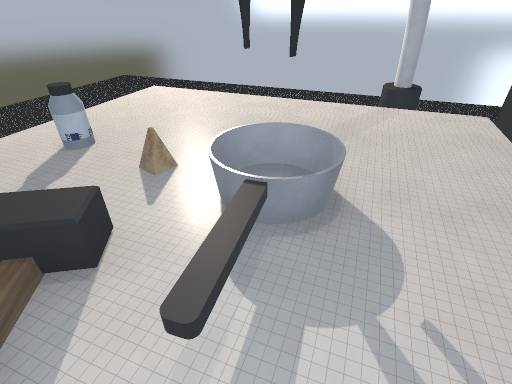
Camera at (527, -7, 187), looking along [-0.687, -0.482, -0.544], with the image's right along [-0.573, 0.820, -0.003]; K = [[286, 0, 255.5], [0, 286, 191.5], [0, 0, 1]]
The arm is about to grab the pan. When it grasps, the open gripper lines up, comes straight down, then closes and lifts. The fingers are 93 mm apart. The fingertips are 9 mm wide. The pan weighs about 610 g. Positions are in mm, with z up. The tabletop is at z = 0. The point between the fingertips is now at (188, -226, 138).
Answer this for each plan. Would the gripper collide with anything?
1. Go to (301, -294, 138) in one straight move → No.
